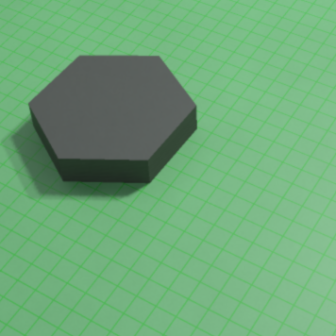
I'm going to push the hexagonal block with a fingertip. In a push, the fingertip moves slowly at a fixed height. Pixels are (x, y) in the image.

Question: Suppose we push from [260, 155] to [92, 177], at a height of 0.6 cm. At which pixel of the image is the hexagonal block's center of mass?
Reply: [113, 116]

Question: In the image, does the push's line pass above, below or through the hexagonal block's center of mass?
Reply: Below it

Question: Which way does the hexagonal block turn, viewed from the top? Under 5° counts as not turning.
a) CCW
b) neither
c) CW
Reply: c
